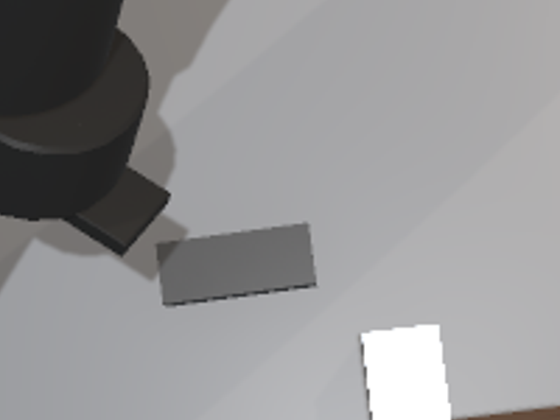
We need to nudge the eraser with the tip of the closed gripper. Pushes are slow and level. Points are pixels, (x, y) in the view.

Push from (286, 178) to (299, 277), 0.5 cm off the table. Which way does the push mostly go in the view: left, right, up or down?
down

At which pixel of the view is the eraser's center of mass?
(237, 265)

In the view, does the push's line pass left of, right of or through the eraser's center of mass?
Right of it

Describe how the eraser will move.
It slides, and turns clockwise by about 30° (seen from above).
